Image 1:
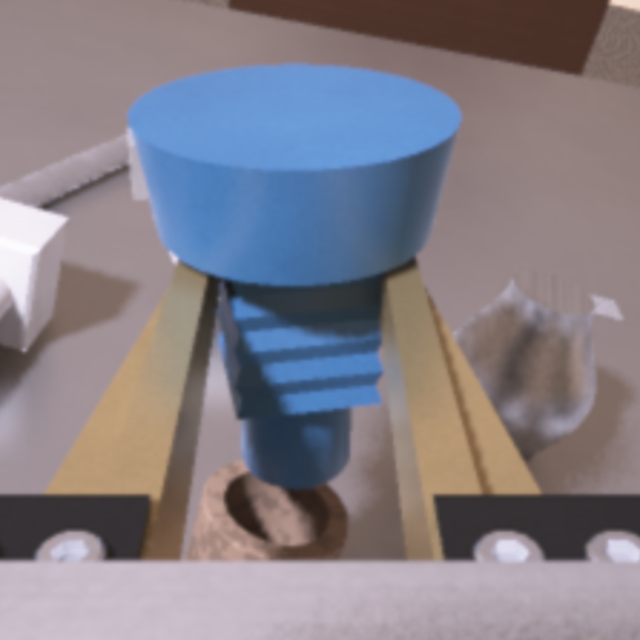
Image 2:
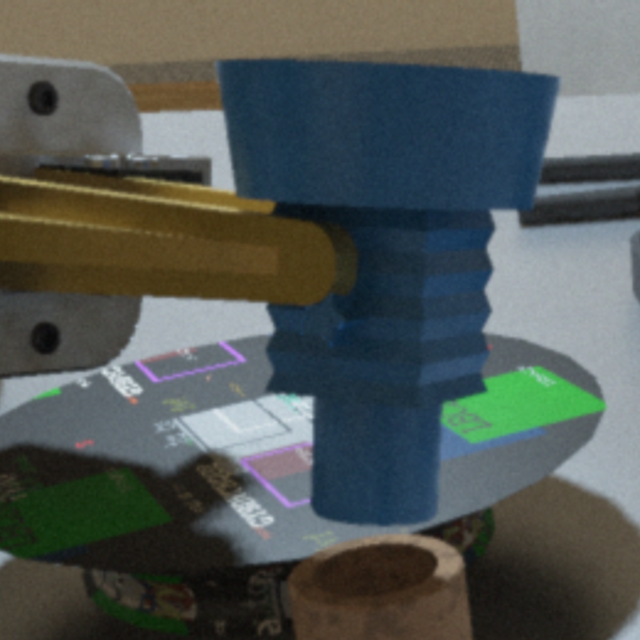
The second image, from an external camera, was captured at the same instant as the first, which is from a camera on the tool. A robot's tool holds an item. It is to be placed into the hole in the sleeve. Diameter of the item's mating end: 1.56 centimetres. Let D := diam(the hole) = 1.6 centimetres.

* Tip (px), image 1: (296, 456)
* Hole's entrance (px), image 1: (277, 505)
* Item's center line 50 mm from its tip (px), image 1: (294, 127)
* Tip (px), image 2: (374, 513)
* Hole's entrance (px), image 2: (375, 569)
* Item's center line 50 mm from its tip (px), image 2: (388, 89)
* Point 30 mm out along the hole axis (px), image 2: (343, 339)
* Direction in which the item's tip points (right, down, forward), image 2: [-0.04, 0.97, 0.24]
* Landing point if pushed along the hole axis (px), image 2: (382, 574)
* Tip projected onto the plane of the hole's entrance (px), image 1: (282, 498)
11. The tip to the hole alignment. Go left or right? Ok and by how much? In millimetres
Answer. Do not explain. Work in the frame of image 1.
Left, 0.5 mm
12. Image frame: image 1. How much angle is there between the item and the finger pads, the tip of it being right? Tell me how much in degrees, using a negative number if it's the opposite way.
0
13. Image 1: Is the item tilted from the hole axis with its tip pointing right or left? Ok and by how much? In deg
Right, 14 degrees
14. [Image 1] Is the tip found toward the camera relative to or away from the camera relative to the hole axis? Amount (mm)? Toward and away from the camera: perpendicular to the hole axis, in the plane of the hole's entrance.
Away, 1.9 mm
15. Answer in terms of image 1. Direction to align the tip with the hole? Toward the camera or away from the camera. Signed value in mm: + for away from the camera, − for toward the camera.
-1.9
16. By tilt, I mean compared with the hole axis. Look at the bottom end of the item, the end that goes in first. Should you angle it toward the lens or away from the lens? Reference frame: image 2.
away
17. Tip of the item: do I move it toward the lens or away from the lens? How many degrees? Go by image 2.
Away from the lens, 11°
